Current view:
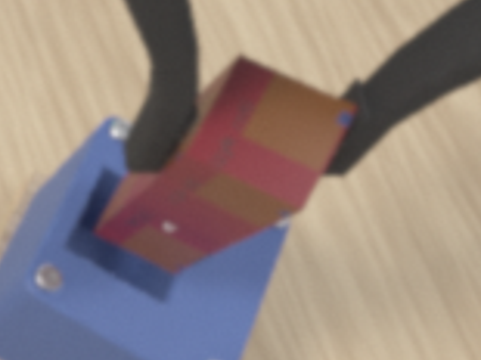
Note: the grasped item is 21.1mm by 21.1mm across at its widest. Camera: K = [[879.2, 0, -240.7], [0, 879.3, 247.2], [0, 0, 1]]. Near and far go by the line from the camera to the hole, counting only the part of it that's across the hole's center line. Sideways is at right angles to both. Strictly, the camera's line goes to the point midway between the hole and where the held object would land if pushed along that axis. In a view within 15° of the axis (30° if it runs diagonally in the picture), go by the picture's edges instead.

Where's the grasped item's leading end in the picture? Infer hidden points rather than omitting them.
[153, 216]
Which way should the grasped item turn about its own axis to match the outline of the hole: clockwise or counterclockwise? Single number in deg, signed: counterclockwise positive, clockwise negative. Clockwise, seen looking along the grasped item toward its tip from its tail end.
0
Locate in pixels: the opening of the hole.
[135, 232]
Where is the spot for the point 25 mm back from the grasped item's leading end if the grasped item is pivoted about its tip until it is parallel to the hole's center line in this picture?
[213, 171]
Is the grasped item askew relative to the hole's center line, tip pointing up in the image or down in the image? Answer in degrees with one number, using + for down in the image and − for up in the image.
0
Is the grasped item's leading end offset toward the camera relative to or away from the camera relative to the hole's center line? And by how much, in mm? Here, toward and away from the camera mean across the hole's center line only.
Toward, 3 mm
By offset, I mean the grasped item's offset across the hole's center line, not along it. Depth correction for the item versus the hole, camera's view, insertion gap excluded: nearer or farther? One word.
farther
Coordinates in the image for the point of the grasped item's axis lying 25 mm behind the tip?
[187, 191]
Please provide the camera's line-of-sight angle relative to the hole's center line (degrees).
37°
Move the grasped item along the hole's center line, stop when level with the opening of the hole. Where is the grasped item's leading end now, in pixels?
[126, 237]
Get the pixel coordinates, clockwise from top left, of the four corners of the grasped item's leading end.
[133, 161], [213, 200], [174, 274], [93, 232]
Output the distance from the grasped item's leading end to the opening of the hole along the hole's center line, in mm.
13 mm
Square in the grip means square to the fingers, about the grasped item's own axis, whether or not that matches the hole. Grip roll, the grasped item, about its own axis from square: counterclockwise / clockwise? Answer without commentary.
Clockwise
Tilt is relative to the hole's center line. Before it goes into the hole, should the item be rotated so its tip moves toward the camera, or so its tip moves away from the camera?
It should be rotated so its tip moves toward the camera.
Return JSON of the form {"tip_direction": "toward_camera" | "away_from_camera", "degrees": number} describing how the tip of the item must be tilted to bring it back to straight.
{"tip_direction": "toward_camera", "degrees": 18}
